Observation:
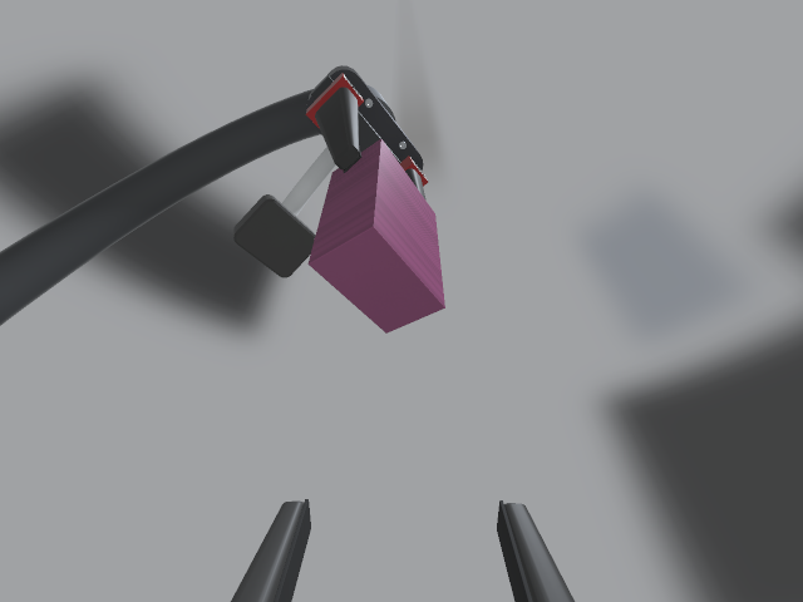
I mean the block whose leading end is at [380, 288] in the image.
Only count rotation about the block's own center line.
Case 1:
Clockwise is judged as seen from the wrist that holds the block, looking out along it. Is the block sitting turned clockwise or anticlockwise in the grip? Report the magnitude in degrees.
anticlockwise, 5°
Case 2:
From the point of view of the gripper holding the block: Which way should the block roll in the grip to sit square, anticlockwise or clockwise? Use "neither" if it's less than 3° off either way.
clockwise
